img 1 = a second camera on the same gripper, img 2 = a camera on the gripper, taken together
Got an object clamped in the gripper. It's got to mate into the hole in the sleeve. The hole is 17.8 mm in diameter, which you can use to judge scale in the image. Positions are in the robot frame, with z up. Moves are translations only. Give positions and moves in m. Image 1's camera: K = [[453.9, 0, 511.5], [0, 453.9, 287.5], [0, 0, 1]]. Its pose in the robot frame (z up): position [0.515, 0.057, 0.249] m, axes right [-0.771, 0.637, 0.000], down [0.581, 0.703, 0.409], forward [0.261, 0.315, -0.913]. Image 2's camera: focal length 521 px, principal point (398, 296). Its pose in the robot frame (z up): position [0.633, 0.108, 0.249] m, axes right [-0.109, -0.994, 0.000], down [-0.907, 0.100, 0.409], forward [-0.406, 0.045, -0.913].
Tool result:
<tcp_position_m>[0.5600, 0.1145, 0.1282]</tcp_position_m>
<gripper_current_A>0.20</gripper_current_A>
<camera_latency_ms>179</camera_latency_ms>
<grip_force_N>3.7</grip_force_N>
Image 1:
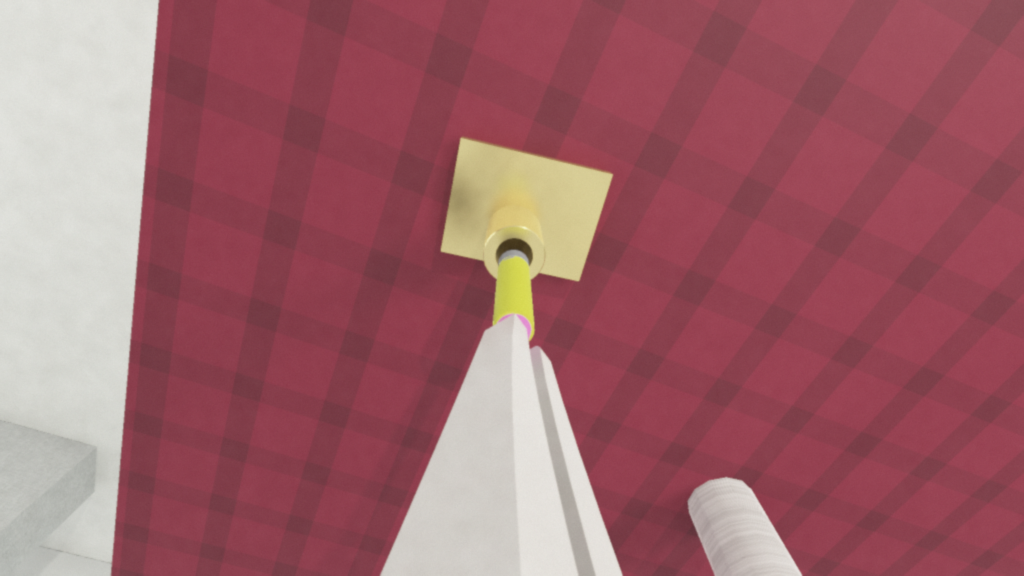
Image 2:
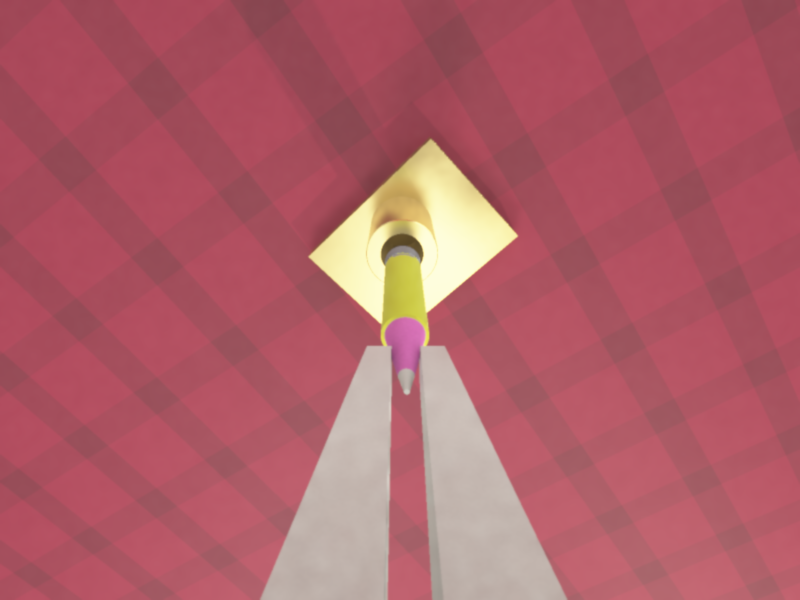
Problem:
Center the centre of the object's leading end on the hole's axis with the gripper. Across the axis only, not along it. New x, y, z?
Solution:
[0.5596, 0.1147, 0.1282]
